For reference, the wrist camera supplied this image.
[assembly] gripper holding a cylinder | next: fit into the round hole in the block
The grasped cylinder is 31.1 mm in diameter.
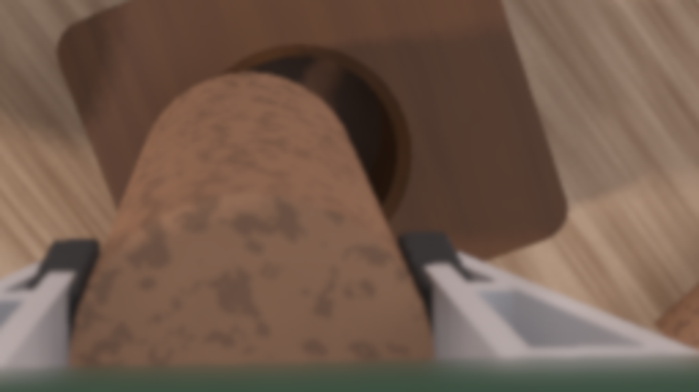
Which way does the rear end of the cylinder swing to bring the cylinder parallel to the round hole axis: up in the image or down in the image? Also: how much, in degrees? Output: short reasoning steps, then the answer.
Tip at [247, 180]
50 mm back along its center line: [250, 293]
If it were straight, that would be at [243, 277]
The difference has a component of 16.3 px down in the image
At about 9.5 px/mm, that's 16.3 / 9.5 = 1.7 mm
Its rear end leans asin(1.7 / 50) = 2° that way, so its tip points up in the image
So: up, 2 degrees
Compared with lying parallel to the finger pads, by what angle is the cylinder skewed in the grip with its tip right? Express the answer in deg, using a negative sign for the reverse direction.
0
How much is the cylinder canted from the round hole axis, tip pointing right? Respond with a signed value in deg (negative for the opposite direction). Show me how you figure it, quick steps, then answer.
Tip at [247, 180]
50 mm back along its center line: [250, 293]
If it were straight, that would be at [243, 277]
The difference has a component of 6.9 px right
At about 9.84 px/mm, that's 6.9 / 9.84 = 0.7 mm
Its rear end leans asin(0.7 / 50) = 1° that way, so its tip points left
So: -1
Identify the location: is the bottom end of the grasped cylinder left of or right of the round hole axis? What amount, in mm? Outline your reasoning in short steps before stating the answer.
Tip at [247, 180], round hole at [298, 157]
Gap along the axis ≈ 18.0 mm
Pushed straight in, it lands at [249, 158]
Its miss has a component of 49.3 px left
Scale that way ≈ 6.36 px/mm
Offset = 49.3 / 6.36 = 7.8 mm
So: left, 7.8 mm
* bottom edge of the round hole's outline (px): [297, 255]
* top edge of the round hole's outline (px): [299, 57]
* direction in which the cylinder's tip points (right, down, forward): [-0.01, -0.21, 0.98]
